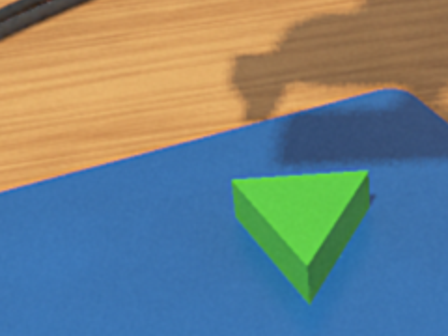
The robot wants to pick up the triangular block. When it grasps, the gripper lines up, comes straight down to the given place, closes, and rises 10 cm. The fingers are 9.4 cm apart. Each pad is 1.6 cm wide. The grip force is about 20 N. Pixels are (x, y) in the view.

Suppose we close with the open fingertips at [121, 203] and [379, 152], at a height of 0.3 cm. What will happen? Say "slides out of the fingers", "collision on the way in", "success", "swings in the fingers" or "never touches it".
never touches it
